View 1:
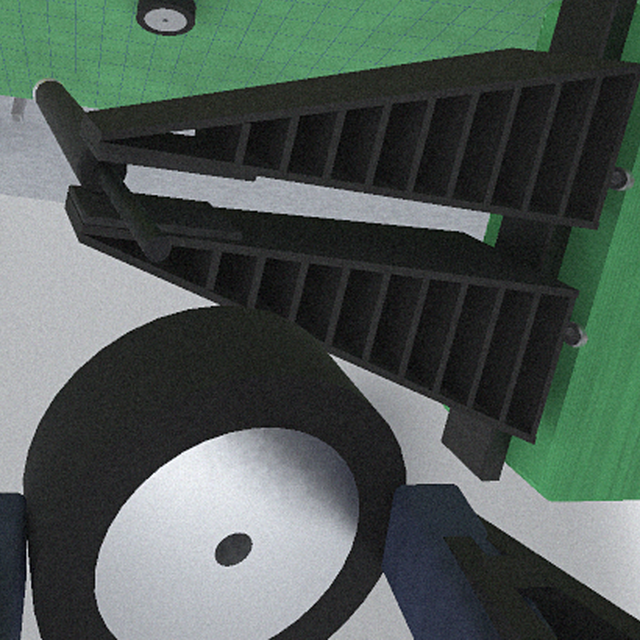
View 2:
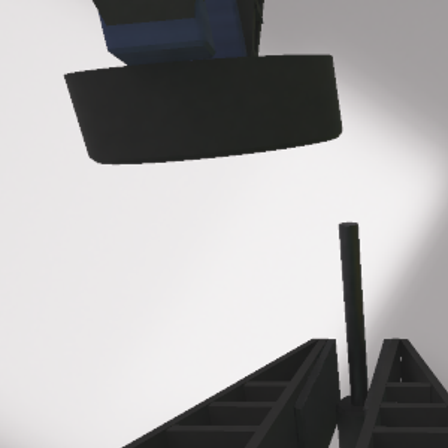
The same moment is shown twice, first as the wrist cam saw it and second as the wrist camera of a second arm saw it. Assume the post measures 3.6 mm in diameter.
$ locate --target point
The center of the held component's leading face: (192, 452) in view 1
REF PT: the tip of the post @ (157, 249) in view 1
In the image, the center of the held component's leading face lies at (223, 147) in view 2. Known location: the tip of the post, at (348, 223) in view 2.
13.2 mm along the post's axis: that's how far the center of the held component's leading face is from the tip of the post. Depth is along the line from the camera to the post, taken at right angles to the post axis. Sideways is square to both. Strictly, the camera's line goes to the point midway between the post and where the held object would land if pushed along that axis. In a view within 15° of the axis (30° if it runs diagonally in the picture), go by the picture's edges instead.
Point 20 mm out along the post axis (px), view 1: (214, 330)
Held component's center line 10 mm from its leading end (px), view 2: (208, 80)
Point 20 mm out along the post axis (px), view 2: (340, 101)
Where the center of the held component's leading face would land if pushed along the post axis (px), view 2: (234, 228)
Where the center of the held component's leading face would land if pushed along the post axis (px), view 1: (159, 382)

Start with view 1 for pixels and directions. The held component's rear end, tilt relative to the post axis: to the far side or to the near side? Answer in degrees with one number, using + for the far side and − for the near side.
4

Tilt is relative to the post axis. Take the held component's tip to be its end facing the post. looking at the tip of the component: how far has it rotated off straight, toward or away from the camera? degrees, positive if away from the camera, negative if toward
-4°

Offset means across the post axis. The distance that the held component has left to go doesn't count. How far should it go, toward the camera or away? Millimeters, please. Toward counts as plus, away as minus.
+18 mm

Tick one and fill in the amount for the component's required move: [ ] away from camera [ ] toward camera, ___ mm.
Toward camera, 18 mm
